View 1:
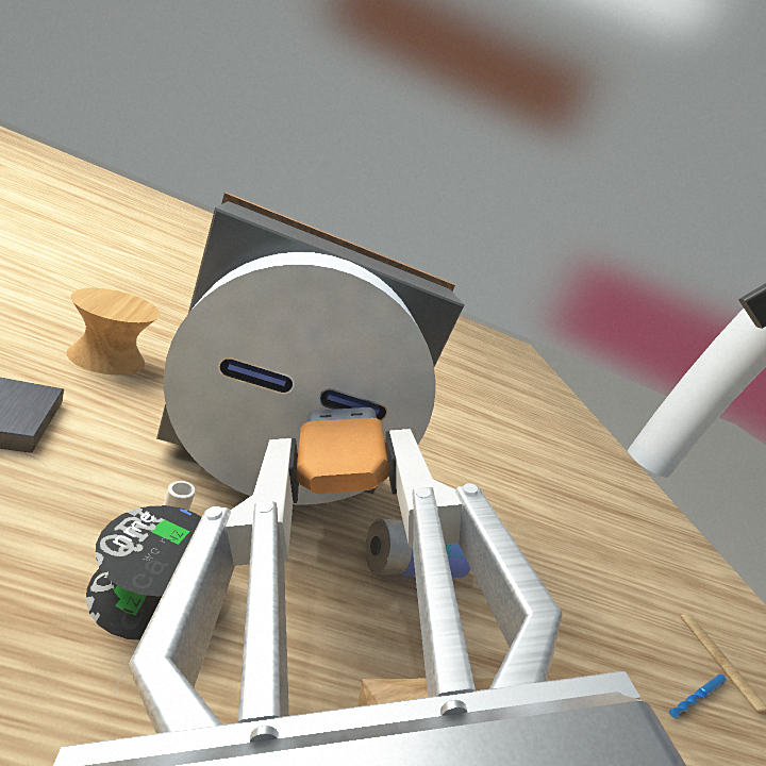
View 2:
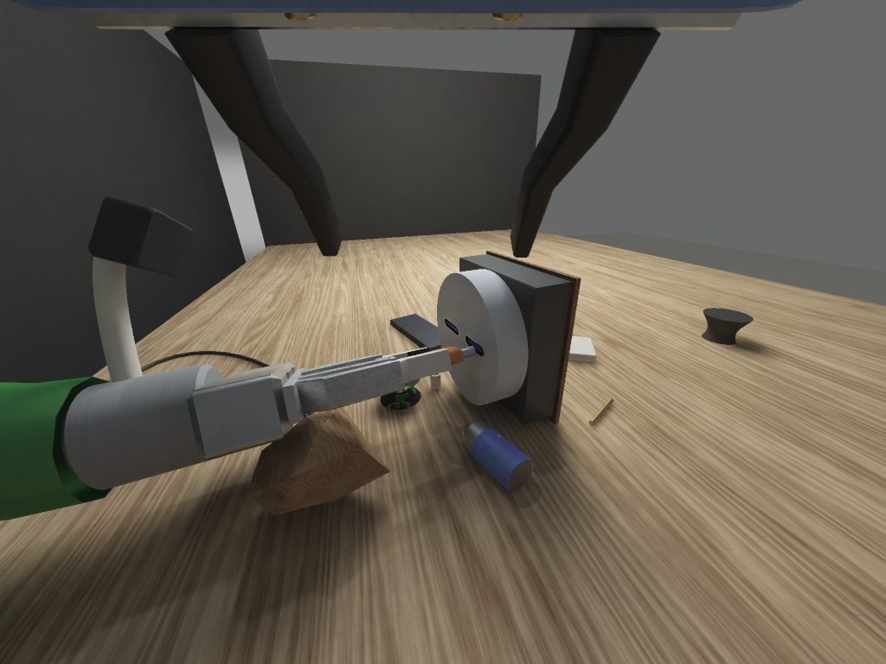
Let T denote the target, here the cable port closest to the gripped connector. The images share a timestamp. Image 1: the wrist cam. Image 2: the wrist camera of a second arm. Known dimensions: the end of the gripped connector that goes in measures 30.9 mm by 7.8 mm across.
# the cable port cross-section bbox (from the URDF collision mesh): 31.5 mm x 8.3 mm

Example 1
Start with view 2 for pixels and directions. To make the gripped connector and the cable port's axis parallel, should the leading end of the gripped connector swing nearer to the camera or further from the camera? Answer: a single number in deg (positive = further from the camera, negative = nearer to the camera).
2
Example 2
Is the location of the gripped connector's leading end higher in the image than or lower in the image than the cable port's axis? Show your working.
Leading end at (467, 349), cable port at (474, 345)
Gap along the axis ≈ 3.5 mm
Pushed straight in, it lands at (471, 349)
Its miss has a component of 2.6 px toward the bottom of the picture
Scale that way ≈ 1.19 px/mm
Offset = 2.6 / 1.19 = 2.2 mm
=> Lower
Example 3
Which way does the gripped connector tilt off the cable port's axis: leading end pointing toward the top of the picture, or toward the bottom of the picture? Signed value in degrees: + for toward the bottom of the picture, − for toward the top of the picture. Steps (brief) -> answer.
Leading end at (467, 349)
10 mm back along its center line: (457, 353)
If it were straight, that would be at (457, 352)
The difference has a component of 0.6 px toward the bottom of the picture
At about 1.2 px/mm, that's 0.6 / 1.2 = 0.5 mm
Its tail end leans asin(0.5 / 10) = 3° that way, so its leading end points toward the top of the picture
=> -3
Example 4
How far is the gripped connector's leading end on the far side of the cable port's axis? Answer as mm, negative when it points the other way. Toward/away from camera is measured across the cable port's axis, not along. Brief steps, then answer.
View 2: leading end at (467, 349), cable port at (474, 345)
View 1: leading end at (341, 415), cable port at (353, 405)
Let g be the gap along the axis, d the offset away from view 2's camera, and s the offset downward in view 2
s ≈ 2.2 mm
In view 2 it looks 5.8 mm out along the axis: 0.9 g + 0.43 d = 5.8
In view 1 it looks -6.0 mm across the axis (right is positive): -1.0 d + 0.06 s = -6.0
Solving: g = 3.5 mm, d = 6.1 mm
=> 6.1
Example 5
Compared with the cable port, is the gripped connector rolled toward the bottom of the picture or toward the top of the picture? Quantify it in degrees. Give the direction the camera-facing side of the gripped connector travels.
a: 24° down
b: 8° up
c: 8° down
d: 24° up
d
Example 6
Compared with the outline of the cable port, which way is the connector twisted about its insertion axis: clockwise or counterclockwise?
It's twisted counterclockwise.
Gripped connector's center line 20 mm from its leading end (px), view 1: (342, 441)
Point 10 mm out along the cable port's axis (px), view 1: (355, 416)
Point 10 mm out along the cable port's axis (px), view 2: (463, 348)
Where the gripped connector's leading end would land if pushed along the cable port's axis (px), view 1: (341, 412)
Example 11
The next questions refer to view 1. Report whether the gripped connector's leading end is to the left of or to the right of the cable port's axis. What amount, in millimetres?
5.9 mm left
